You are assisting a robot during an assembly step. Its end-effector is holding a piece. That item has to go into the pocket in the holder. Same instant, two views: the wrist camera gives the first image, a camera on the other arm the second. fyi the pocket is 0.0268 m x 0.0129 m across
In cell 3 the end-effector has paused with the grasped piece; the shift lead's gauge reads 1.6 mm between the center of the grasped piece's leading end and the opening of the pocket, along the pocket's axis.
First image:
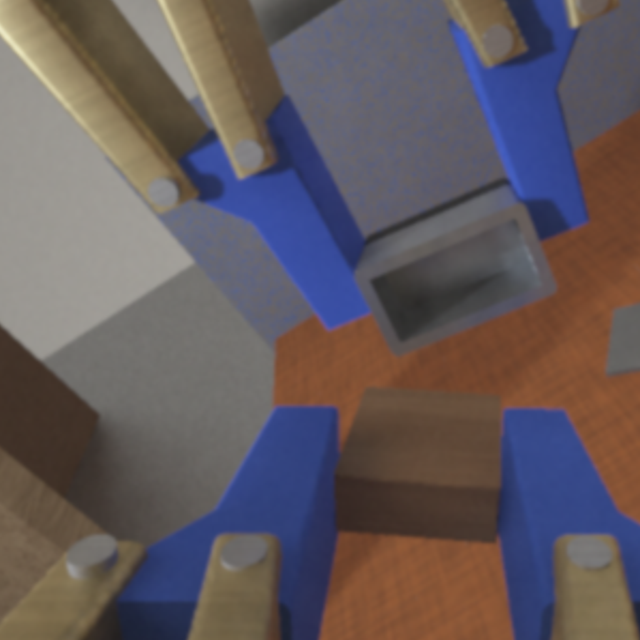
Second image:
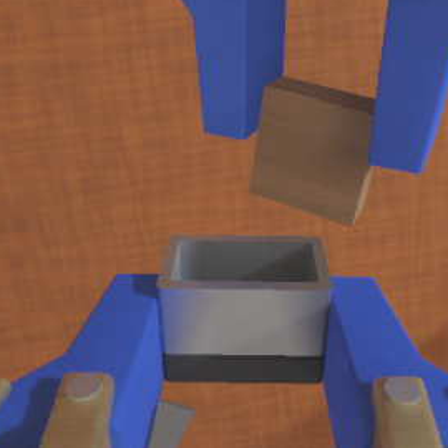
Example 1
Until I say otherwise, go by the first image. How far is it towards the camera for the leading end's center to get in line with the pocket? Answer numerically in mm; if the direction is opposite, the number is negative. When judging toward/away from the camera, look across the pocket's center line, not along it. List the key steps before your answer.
The first image: leading end at (432, 414), pocket at (456, 282)
The second image: leading end at (306, 200), pocket at (244, 260)
Let g be the gap along the axis, d the offset away from the first image's camera, and s the offset to the right in the first image
s ≈ -5.4 mm
In the first image it looks 23.2 mm out along the axis: 0.34 g + 0.94 d + 0.07 s = 23.2
In the second image it looks 13.6 mm out along the axis: 0.81 g + 0.55 d + 0.2 s = 13.6
Solving: g = 1.4 mm, d = 24.6 mm
Answer: +24.6

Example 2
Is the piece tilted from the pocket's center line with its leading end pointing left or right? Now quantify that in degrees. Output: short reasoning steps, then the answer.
Leading end at (432, 414)
20 mm back along its center line: (419, 486)
If it were straight, that would be at (433, 482)
The difference has a component of 14.0 px left
At about 6.52 px/mm, that's 14.0 / 6.52 = 2.1 mm
Its back end leans asin(2.1 / 20) = 6° that way, so its leading end points right
Answer: right, 6°

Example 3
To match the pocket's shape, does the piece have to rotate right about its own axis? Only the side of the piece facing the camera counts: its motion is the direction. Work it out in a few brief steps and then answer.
Across its leading end, its midline runs from (366, 410) to (499, 419)
Matched to the pocket, that would run from (373, 434) to (494, 394)
So it's rolled about 25° right
Answer: no

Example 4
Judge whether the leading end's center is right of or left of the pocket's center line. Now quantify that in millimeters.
left, 5.4 mm
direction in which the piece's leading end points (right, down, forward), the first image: [0.07, -0.36, 0.93]
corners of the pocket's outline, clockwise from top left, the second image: (179, 240), (311, 242), (319, 282), (170, 280)
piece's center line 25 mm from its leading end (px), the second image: (327, 95)
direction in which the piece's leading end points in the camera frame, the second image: [-0.13, 0.89, 0.43]
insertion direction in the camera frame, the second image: [-0.02, 0.90, 0.43]
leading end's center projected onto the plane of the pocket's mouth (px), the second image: (305, 206)
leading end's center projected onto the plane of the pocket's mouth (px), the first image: (432, 410)
